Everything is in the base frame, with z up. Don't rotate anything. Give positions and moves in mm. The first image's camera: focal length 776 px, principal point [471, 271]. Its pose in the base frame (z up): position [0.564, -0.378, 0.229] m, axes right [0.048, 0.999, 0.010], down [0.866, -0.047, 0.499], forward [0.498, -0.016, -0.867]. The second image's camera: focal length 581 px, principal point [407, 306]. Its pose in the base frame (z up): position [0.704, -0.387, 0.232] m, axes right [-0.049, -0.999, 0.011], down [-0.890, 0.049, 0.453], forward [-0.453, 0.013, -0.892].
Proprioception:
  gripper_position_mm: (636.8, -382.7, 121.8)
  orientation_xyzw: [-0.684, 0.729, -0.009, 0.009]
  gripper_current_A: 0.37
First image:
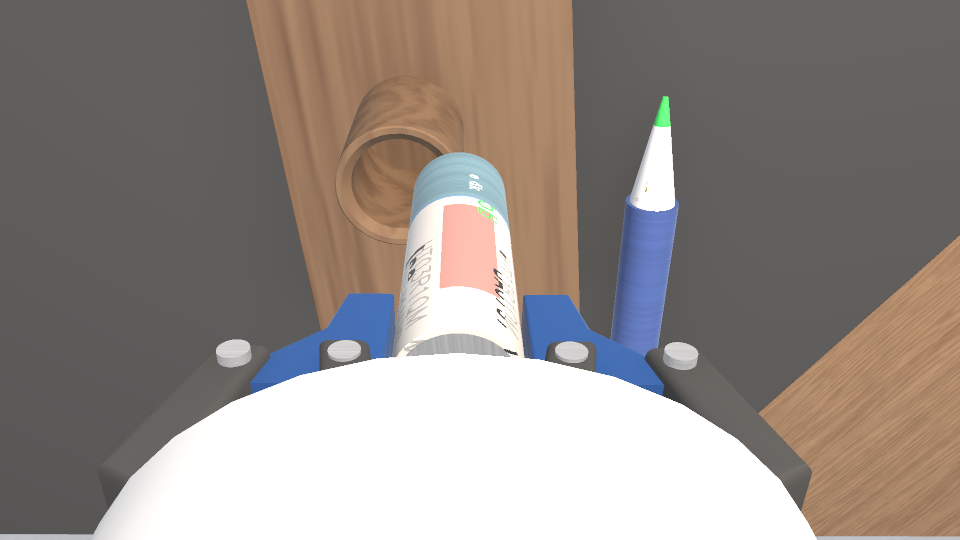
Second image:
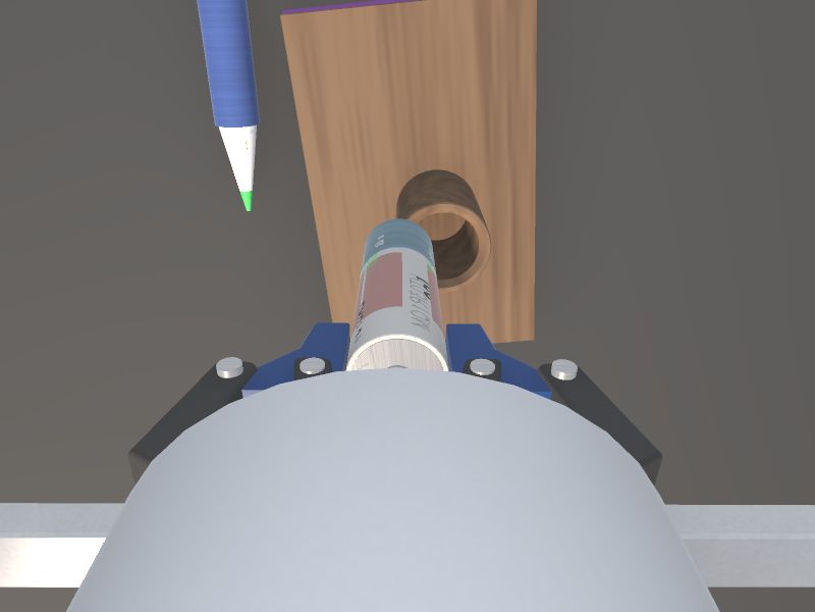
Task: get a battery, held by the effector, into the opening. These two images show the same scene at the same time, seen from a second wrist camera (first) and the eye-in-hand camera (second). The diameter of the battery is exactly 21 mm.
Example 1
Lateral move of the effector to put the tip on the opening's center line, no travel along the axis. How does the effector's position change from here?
(-1.2, -13.9, 0.0)
